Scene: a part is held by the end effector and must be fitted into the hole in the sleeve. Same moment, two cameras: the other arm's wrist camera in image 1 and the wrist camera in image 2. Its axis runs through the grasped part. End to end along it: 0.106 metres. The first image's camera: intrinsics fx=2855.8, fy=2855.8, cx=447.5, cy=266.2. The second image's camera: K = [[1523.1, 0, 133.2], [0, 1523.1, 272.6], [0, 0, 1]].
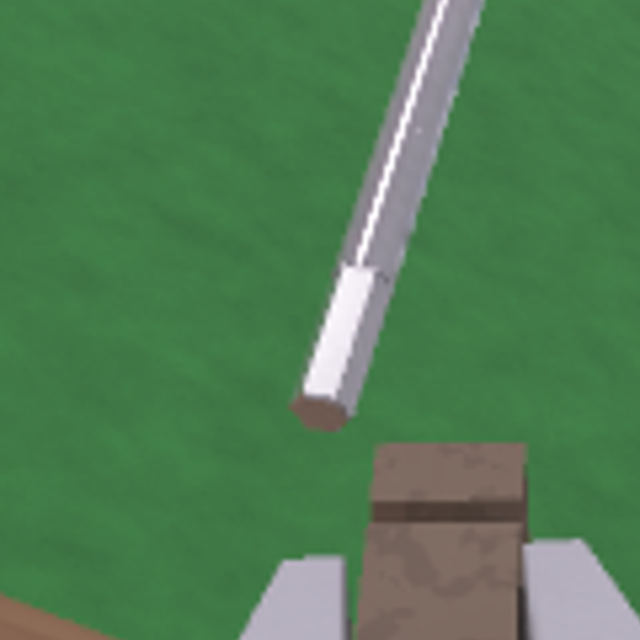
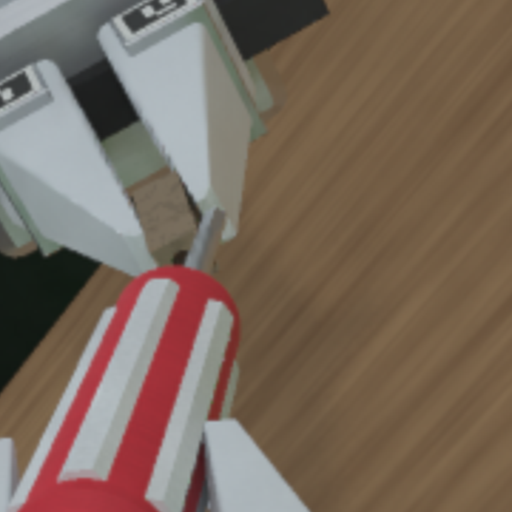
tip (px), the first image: [319, 415]
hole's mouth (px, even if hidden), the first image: [455, 501]
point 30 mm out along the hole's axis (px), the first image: [476, 214]
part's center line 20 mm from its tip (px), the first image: [400, 165]
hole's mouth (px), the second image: [184, 261]
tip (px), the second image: [215, 217]
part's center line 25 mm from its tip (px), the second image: [195, 273]
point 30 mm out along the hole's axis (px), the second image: [216, 359]
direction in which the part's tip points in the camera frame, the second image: [0.16, -0.34, 0.93]
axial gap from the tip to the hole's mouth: 2 mm
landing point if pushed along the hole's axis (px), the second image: [214, 213]
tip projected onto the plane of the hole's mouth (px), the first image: [317, 431]

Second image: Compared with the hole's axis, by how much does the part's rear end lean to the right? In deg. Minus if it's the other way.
-13

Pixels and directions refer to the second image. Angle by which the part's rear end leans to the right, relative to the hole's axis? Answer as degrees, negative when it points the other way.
-13

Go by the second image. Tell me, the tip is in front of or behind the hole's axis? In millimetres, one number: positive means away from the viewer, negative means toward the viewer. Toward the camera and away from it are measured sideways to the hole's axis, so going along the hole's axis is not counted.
-6

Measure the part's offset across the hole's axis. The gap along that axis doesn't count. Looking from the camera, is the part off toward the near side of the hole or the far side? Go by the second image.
Near side

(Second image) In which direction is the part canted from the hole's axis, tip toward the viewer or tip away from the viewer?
away

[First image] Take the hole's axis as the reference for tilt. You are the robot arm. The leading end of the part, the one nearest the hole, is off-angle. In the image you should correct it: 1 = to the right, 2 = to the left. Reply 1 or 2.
1
